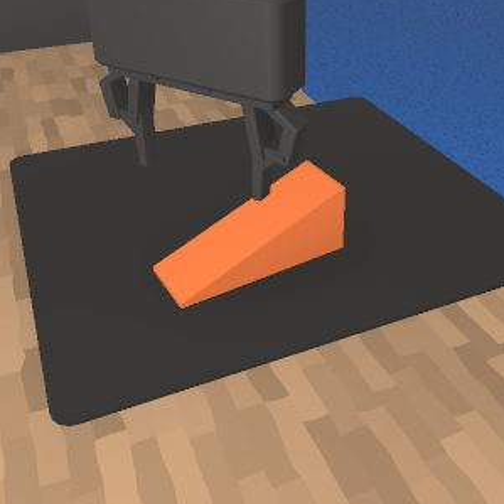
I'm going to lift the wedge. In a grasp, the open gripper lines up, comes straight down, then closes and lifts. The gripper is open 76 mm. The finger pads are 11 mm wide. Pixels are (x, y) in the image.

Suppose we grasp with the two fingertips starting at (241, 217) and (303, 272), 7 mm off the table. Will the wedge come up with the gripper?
Yes.
